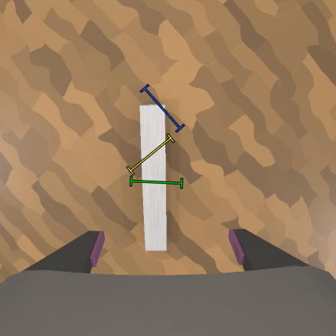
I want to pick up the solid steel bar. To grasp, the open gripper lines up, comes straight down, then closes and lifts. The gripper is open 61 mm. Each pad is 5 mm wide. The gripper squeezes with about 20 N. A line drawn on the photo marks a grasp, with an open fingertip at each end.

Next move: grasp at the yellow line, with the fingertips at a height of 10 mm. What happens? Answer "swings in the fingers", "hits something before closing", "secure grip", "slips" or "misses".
swings in the fingers
